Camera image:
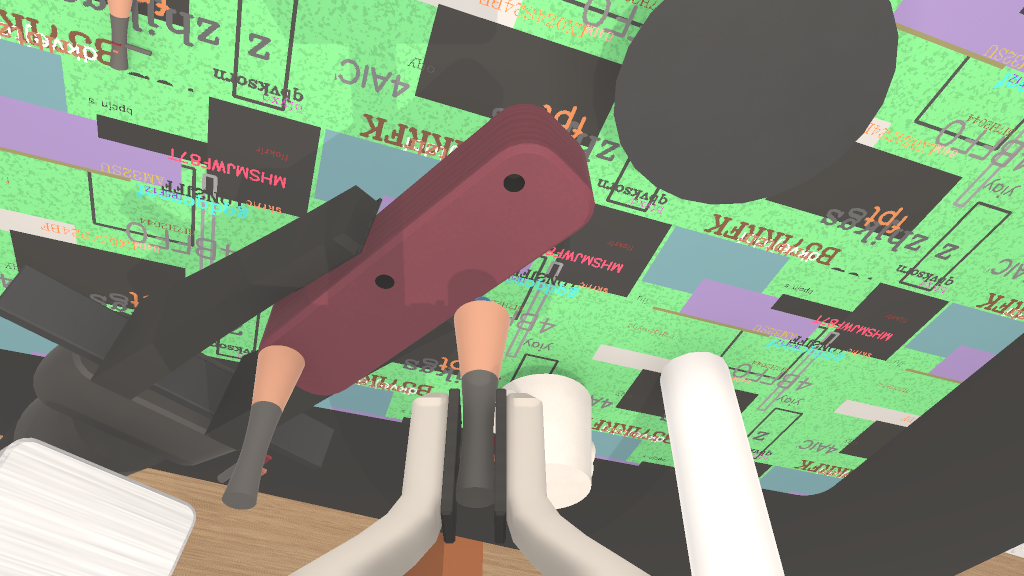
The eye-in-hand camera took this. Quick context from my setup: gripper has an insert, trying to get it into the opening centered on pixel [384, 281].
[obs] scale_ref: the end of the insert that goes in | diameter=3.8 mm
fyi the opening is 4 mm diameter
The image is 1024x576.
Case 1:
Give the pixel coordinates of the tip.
(482, 302)
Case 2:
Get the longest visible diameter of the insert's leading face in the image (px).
16 px
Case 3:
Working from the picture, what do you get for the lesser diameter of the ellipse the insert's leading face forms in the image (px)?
11 px
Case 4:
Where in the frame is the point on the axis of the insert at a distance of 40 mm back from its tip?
(475, 497)
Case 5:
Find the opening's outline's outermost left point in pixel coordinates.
(375, 280)
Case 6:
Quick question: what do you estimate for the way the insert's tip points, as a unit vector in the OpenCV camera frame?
[-0.01, -0.71, 0.71]
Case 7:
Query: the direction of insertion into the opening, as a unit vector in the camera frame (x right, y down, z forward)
[-0.02, -0.68, 0.74]
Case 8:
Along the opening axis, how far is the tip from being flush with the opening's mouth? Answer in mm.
11 mm
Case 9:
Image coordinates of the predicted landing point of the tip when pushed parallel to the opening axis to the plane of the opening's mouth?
(483, 263)
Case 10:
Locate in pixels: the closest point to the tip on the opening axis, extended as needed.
(377, 321)
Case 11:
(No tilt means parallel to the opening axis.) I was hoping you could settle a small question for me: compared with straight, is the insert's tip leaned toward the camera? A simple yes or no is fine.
Yes
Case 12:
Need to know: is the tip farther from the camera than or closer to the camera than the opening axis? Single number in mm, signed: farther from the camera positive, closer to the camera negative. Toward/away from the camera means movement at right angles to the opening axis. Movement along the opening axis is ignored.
-8
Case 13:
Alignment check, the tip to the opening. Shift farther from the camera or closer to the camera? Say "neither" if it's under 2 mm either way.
farther
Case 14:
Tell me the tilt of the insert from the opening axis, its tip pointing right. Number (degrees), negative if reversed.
+1
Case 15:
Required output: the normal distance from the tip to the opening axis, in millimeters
21 mm
